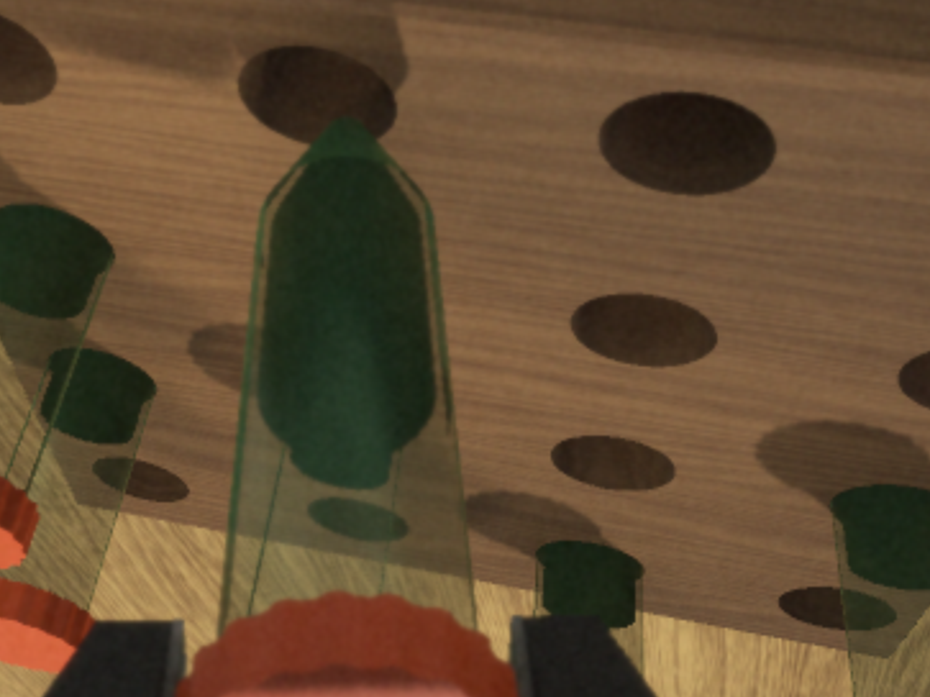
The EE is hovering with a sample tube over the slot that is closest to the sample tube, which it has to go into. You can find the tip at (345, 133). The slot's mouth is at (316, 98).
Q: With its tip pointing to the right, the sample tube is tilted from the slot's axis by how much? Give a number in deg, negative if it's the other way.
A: -7

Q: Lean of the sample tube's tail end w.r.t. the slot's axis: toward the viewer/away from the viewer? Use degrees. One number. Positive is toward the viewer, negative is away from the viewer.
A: 21

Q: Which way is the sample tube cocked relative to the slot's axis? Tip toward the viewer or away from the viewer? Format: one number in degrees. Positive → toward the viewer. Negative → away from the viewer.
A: -21

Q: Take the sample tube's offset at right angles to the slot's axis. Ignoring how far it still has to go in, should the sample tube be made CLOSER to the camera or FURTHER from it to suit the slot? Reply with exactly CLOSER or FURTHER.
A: CLOSER

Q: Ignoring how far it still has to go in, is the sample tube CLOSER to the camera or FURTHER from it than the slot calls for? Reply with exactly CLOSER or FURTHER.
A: FURTHER

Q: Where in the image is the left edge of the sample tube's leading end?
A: (326, 129)

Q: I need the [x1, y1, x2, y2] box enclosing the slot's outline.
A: [237, 45, 396, 148]

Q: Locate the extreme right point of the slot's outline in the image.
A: (396, 118)

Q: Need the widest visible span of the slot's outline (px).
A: 163 px

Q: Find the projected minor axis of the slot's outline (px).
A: 97 px

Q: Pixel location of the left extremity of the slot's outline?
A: (237, 79)

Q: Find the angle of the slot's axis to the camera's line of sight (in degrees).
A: 55 degrees

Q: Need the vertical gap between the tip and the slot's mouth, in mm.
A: 1.2 mm

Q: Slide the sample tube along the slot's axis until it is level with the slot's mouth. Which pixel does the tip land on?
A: (347, 126)

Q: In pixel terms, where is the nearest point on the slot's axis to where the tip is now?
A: (314, 106)

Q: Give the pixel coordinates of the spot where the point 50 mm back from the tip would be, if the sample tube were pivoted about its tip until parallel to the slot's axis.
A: (262, 512)
